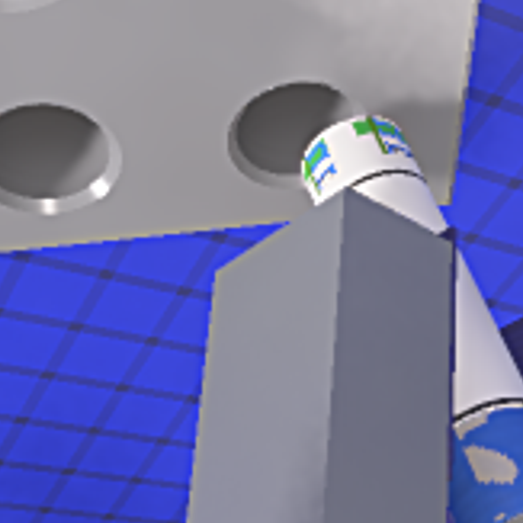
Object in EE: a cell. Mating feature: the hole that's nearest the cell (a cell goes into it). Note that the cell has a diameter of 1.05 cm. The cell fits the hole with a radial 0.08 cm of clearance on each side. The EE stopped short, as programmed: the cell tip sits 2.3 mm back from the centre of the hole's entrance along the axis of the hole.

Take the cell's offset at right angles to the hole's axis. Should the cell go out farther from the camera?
No

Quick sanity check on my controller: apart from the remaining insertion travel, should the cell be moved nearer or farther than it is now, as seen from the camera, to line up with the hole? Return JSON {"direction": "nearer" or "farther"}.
{"direction": "nearer"}

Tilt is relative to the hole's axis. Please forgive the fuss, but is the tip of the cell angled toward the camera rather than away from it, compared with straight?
Yes

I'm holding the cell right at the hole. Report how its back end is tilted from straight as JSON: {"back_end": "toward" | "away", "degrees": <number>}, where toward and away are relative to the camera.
{"back_end": "away", "degrees": 6}

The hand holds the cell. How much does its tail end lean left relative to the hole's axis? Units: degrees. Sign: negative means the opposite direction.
-8
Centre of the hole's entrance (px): (299, 137)
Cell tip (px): (351, 152)
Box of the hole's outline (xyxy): [237, 89, 359, 182]
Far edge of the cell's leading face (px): (358, 184)
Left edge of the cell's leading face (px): (303, 170)
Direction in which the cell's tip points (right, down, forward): [-0.36, -0.80, 0.48]
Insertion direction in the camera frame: [-0.23, -0.79, 0.58]
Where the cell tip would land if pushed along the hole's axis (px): (347, 136)
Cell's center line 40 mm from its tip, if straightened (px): (444, 494)
